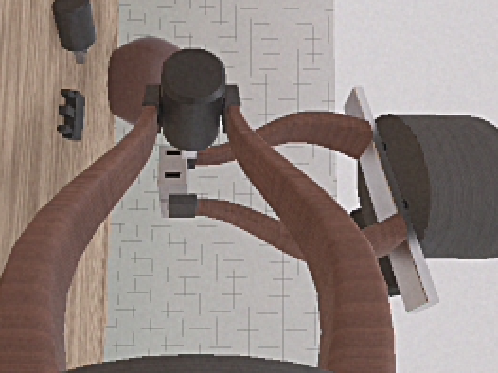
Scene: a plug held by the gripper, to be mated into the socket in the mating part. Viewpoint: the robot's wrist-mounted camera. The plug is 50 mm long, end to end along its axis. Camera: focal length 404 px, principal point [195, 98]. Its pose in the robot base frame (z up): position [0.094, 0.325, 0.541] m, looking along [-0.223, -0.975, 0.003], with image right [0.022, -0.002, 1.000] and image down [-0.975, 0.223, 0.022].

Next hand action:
Swing the plug's tail end 2.5 deg left, pivoting on its leading end. Shift the plug 8.2 mm left. Then guide it straight in.

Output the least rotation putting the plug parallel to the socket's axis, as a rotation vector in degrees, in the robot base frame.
[-2, 2, 0]

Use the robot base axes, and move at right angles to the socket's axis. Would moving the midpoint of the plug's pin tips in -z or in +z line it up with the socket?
-z

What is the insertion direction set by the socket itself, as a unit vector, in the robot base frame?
[-0.79, -0.61, 0.01]

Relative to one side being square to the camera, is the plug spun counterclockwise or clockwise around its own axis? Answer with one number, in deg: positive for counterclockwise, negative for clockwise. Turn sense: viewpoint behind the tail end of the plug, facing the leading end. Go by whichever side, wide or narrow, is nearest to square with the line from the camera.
3.2

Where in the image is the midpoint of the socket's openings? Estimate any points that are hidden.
[172, 163]

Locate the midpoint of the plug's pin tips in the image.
[189, 145]

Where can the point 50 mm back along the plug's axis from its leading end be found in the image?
[193, 72]

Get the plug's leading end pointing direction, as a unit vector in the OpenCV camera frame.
[-0.05, 0.64, 0.77]

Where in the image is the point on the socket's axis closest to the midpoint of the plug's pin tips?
[171, 146]

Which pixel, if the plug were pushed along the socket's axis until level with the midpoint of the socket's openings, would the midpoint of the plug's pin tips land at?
[189, 162]

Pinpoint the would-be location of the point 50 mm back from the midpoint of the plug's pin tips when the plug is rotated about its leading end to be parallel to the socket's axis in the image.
[188, 72]
